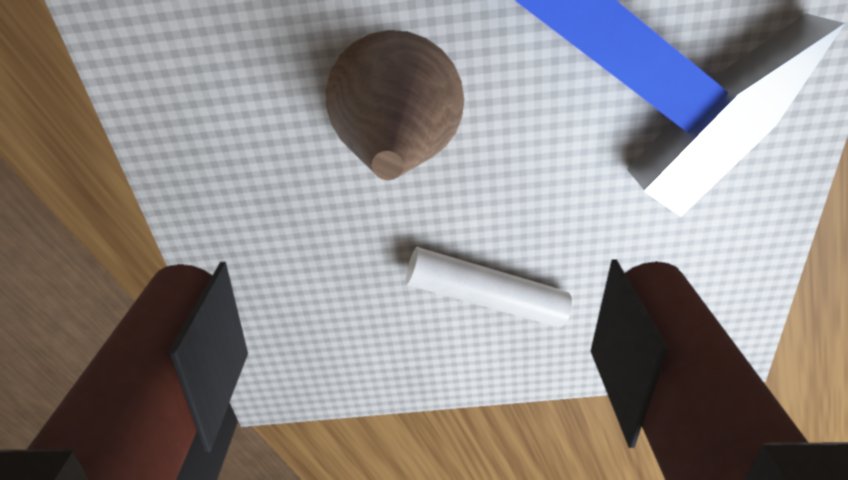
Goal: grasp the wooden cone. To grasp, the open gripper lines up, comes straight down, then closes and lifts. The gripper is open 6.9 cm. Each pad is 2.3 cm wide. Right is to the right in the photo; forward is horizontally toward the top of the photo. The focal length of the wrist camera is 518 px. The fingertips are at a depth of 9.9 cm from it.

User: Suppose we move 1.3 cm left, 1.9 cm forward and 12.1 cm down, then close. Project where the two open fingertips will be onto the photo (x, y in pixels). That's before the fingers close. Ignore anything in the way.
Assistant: [288, 58] and [475, 58]

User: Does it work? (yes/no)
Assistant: no

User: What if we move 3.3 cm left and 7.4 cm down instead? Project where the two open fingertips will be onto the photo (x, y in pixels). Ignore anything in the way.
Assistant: [201, 157] and [423, 157]

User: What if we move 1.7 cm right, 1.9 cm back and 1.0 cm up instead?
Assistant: [328, 419] and [683, 416]

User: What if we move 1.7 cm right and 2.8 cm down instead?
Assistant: [344, 232] and [634, 231]

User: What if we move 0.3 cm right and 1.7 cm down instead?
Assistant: [274, 260] and [590, 258]

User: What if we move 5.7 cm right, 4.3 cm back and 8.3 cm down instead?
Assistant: [479, 253] and [664, 252]

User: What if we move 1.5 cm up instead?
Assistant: [213, 370] and [629, 366]
